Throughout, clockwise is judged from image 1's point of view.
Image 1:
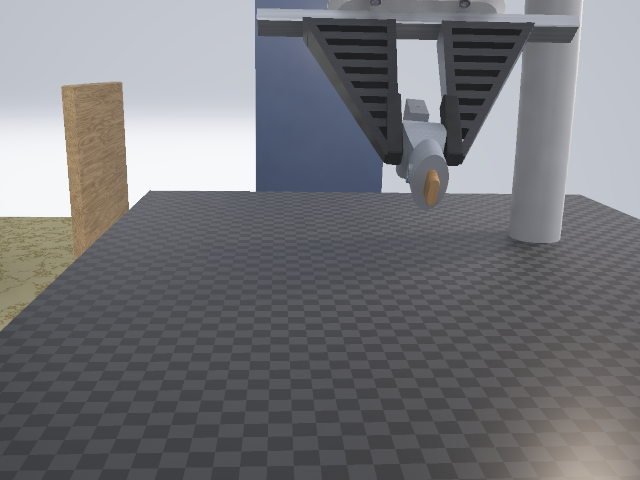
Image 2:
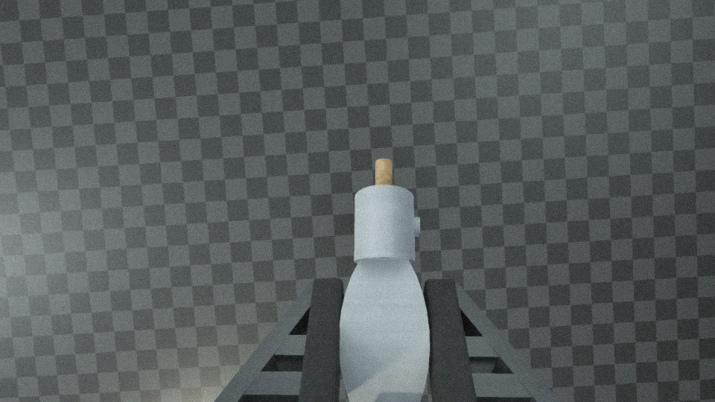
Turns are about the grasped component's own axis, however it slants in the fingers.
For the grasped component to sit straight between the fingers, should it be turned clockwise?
No
